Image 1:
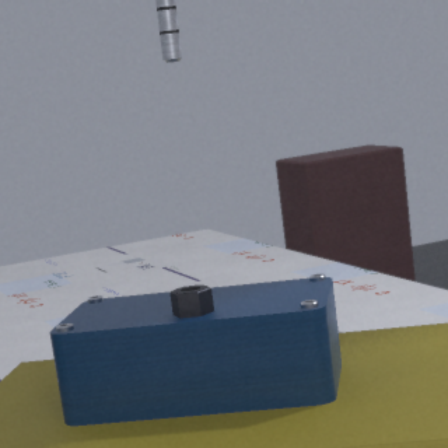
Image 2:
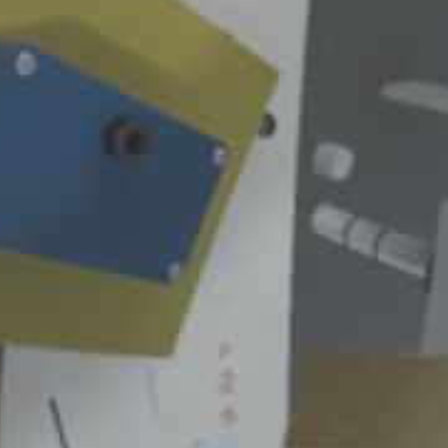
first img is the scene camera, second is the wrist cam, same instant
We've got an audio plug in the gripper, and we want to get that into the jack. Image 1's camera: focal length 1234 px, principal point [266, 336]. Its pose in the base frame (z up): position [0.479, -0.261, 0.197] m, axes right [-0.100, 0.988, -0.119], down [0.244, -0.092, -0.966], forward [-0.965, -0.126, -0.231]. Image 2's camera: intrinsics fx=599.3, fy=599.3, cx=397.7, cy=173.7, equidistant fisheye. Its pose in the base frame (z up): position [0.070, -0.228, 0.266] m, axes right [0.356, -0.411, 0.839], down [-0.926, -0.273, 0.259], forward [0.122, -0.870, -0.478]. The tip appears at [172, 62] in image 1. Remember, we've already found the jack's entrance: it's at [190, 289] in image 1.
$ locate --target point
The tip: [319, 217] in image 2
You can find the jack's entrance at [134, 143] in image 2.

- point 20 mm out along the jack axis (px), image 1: [182, 231]
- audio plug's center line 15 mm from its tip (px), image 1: [167, 14]
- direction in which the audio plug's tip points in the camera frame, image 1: [0.10, 0.97, 0.21]
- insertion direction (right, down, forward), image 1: [0.12, 0.97, 0.23]
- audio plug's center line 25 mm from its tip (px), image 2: [418, 257]
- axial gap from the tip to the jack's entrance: 76 mm
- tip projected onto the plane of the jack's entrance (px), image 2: [124, 138]
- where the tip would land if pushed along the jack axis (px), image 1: [203, 287]
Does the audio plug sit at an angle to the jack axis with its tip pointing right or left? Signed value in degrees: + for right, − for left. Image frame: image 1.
-1
